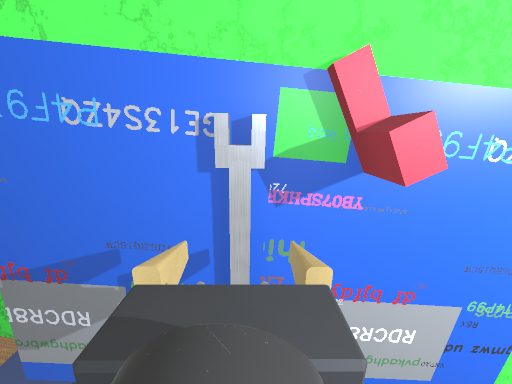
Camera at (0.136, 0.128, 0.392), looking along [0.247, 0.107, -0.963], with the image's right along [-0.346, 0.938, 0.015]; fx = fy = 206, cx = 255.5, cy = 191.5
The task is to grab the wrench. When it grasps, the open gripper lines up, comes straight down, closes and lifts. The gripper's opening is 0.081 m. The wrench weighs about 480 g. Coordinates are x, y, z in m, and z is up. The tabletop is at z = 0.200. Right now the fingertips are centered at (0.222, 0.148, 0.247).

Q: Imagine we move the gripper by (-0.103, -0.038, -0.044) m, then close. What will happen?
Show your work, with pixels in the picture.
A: Open fingertips: (192, 107) and (287, 109)
Their height above the table: 0.003 m
Way in: clear.
The fingers overlap it by 0.008 m from their tips.
Width at the pads: 0.042 m
Once gripped, the pads press on it head-on.
Weight: about 480 g
Center of mass: (240, 229), 0.106 m horizontally from the middle of where it's gripped
That's more twist than the pads can resist.
Answer: It swings in the fingers, since they grip too far from its center of mass.

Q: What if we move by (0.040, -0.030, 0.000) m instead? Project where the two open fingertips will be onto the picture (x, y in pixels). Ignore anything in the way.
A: (138, 279) and (237, 279)

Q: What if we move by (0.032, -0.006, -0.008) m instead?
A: (174, 273) and (268, 274)

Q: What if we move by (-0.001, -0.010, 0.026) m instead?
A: (161, 264) and (283, 264)

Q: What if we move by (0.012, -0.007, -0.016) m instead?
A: (182, 249) and (274, 249)

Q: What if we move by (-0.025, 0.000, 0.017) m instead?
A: (190, 232) and (308, 232)

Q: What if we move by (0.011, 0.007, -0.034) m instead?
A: (202, 242) and (286, 242)

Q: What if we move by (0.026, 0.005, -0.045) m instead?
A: (199, 248) and (277, 248)

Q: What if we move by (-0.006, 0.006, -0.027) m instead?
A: (204, 230) and (293, 230)
